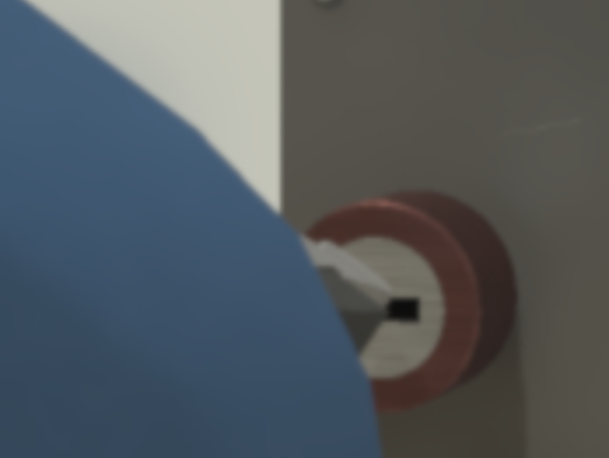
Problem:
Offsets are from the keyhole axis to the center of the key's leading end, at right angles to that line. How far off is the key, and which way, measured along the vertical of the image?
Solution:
3 mm toward the top

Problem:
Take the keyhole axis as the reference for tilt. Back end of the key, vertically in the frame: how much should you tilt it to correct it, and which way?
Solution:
13.7°, down

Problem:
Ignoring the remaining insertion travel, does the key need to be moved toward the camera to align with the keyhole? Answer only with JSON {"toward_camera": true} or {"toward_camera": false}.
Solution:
{"toward_camera": false}

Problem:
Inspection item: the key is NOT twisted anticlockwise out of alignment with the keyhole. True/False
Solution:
True
